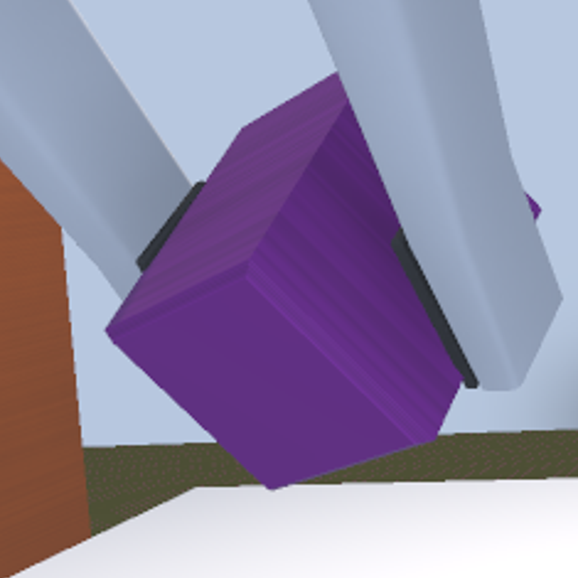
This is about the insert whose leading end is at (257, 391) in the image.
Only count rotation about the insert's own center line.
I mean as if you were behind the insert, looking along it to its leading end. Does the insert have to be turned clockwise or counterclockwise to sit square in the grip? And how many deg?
Counterclockwise, 19 degrees
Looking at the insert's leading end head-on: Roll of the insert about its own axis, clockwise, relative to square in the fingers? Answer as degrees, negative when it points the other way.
-19
